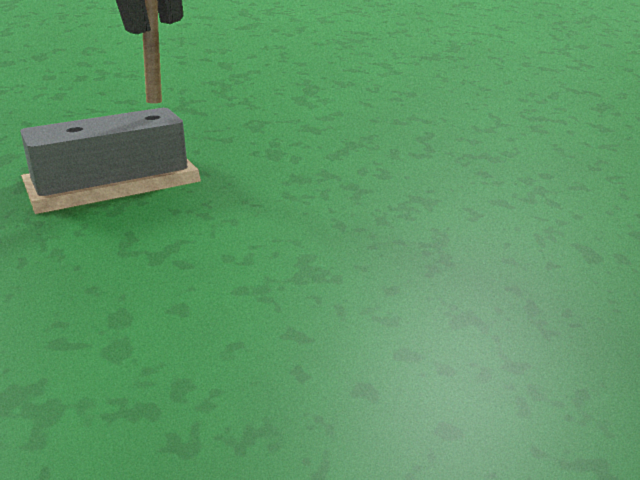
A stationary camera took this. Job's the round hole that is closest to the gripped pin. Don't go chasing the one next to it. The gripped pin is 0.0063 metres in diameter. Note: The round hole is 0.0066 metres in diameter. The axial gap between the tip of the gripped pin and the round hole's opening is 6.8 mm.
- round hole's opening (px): [152, 117]
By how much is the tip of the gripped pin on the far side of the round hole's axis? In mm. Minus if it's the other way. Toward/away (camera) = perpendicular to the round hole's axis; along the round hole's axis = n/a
-0.6
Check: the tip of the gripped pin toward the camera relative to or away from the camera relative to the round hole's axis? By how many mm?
toward, 0.6 mm
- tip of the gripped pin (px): [154, 101]
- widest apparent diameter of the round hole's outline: 16 px
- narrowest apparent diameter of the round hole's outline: 5 px
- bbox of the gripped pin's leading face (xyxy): [146, 99, 162, 103]
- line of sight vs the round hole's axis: 74°
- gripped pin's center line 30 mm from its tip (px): [150, 25]
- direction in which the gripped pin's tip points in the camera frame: [-0.04, 0.91, 0.41]
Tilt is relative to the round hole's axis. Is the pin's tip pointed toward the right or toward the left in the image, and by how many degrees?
Toward the left, 4°
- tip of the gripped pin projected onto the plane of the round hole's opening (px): [156, 117]
